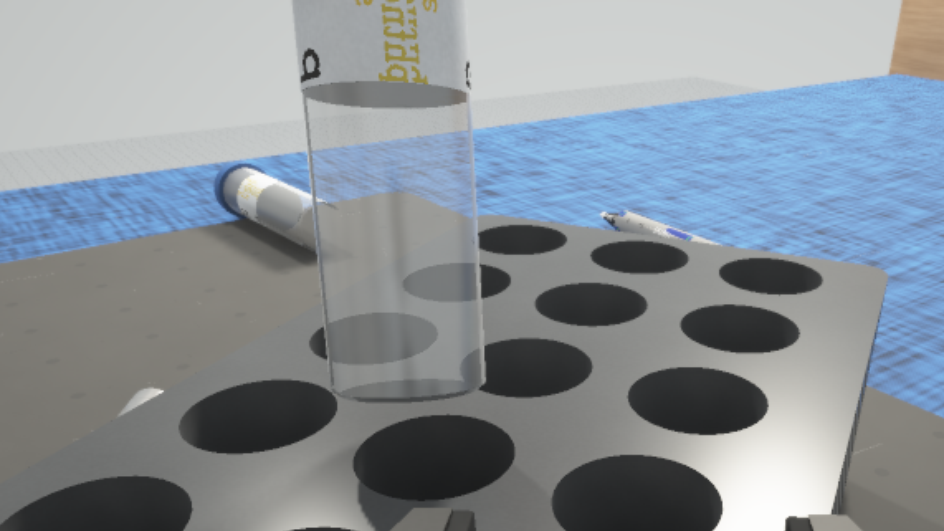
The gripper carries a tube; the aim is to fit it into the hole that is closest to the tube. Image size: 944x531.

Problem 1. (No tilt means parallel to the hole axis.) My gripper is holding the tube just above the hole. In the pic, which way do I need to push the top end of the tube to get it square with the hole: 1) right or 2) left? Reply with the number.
2

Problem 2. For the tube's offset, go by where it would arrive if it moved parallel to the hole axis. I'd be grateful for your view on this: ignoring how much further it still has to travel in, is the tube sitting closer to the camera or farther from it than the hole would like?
farther

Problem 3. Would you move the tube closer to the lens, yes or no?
Yes

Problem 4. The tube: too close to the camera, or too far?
Too far

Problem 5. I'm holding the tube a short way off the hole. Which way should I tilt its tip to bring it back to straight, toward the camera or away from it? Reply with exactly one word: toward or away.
away

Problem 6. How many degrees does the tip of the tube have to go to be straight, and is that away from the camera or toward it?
18°, away from the camera

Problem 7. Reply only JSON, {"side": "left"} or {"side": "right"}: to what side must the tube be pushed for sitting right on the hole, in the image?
{"side": "right"}

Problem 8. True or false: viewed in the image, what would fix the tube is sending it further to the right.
True

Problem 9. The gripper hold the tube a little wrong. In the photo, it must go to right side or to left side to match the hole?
Right side
